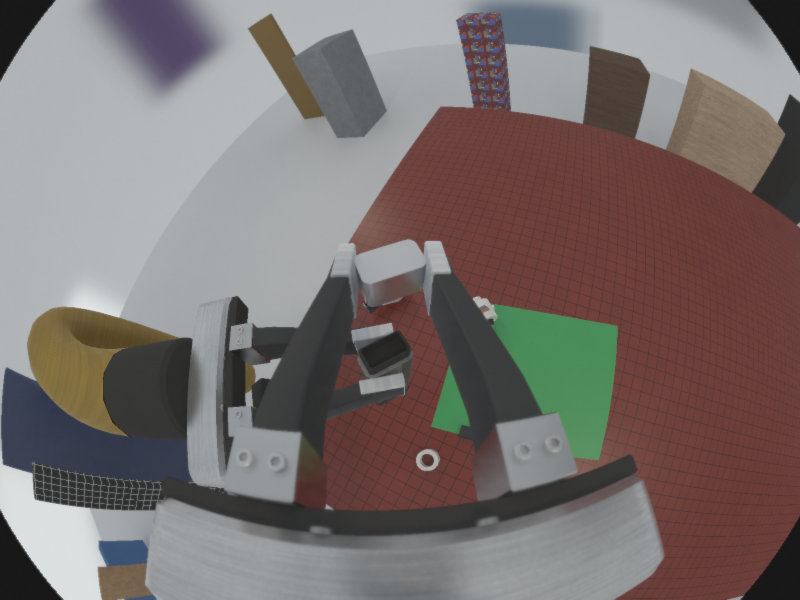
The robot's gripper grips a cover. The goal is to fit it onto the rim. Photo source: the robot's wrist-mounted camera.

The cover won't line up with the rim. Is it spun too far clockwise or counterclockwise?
It's spun 7° too far clockwise.
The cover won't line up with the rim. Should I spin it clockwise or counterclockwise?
Spin it 7° counterclockwise.
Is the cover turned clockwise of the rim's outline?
Yes.
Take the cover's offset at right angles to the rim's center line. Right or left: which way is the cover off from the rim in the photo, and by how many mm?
Right, 4.8 mm
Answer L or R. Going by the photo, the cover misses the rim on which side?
R
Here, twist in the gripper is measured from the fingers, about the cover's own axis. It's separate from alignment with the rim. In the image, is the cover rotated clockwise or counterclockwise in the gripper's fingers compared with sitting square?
counterclockwise
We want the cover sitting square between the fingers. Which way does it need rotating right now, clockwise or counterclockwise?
It needs rotating clockwise, by 20°.
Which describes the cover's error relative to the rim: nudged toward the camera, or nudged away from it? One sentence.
It's nudged away from the camera.
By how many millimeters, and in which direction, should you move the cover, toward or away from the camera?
22.7 mm toward the camera
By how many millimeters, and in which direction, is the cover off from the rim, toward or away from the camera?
22.7 mm away from the camera
